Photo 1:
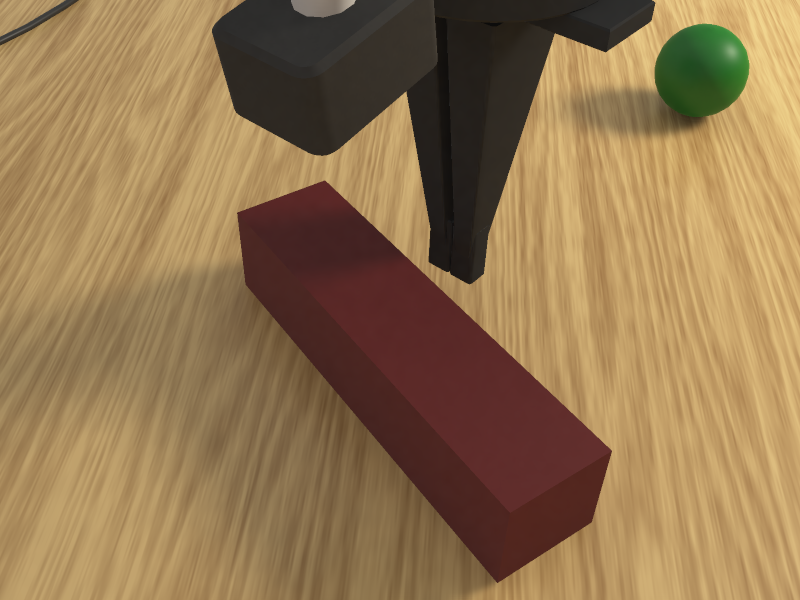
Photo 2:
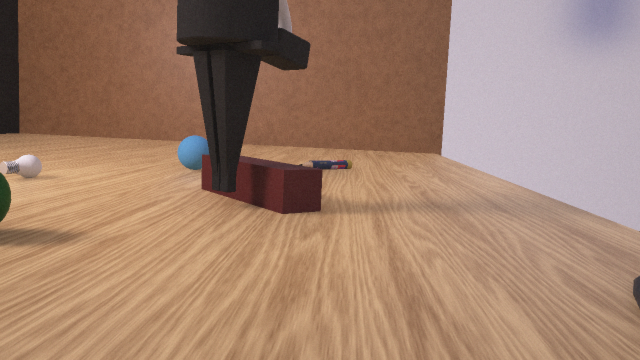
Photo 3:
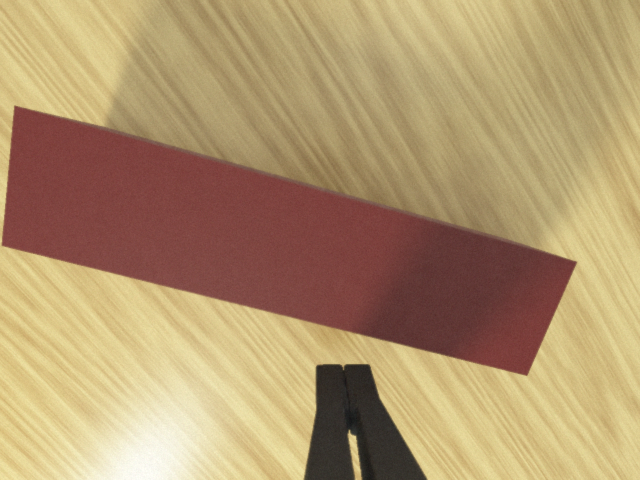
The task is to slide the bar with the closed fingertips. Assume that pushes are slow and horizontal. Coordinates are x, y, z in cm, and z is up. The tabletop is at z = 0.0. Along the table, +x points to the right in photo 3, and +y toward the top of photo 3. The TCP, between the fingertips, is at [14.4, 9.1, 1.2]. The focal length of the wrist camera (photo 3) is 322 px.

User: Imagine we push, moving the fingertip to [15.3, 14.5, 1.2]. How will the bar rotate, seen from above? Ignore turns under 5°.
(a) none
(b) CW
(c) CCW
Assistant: c

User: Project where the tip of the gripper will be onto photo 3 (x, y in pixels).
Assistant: [373, 218]

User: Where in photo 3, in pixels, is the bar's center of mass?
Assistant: [298, 241]

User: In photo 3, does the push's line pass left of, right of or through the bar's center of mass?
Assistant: Right of it

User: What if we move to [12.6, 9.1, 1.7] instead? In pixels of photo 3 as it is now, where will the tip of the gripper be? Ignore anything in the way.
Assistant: [289, 384]

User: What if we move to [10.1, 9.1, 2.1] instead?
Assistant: [207, 393]

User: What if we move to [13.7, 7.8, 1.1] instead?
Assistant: [321, 405]

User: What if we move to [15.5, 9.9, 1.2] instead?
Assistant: [376, 353]

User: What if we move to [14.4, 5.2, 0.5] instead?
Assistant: [339, 454]
